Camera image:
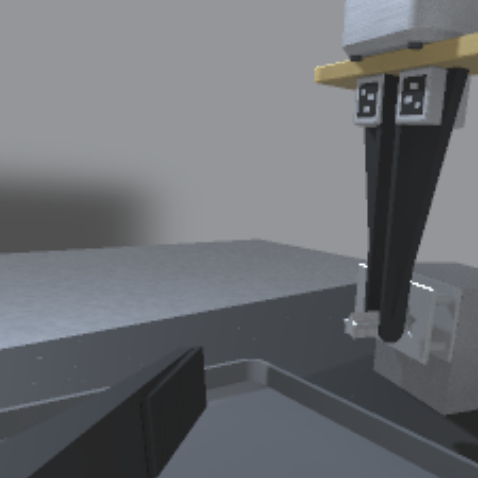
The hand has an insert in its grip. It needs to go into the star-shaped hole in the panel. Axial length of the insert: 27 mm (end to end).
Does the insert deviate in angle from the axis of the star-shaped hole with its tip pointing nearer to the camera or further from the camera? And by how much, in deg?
further, 3°
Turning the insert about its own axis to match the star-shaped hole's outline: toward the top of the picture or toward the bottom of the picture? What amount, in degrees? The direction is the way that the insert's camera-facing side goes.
Unclear from this view: somewhere between 13° up and 24° down. I'd look again from closer, or from another side.
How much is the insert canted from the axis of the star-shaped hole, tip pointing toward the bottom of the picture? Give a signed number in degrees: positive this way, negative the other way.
-1
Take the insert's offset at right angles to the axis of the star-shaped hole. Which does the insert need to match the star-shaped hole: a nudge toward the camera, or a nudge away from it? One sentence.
It needs a nudge away from the camera.
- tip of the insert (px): (404, 320)
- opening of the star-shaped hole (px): (406, 320)
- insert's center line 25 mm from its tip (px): (354, 325)
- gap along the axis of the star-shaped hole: 4.7 mm
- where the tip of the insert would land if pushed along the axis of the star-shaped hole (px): (413, 320)
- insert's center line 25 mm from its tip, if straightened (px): (352, 324)
